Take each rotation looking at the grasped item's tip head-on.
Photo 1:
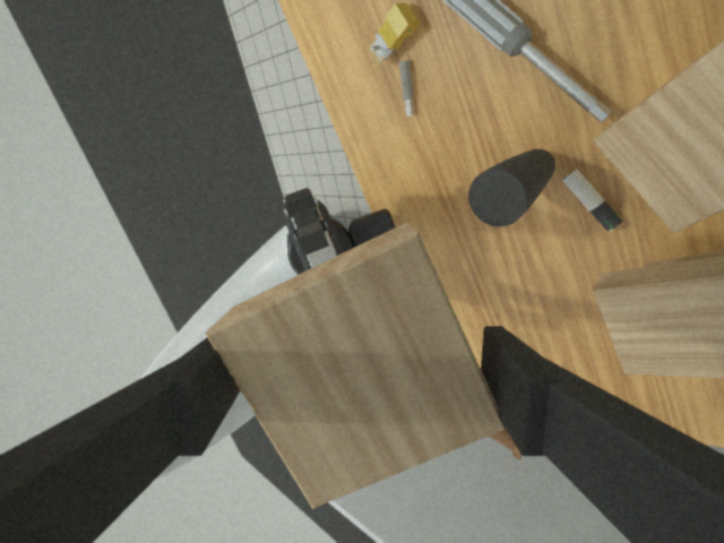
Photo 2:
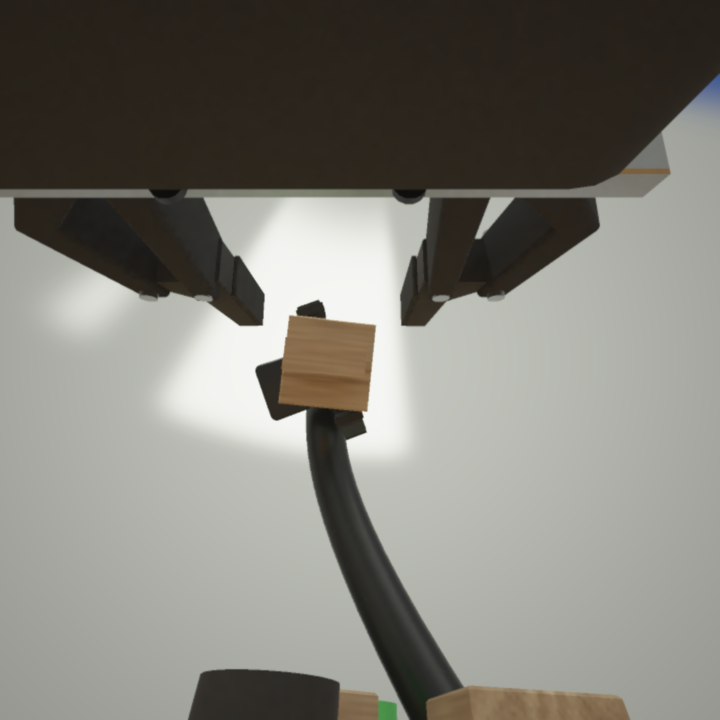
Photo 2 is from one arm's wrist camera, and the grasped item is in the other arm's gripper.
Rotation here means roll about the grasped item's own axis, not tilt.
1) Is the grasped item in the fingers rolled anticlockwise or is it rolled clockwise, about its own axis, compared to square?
Clockwise
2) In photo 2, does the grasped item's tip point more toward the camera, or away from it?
Toward
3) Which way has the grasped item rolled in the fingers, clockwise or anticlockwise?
Clockwise
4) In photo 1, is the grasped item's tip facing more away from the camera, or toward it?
Away
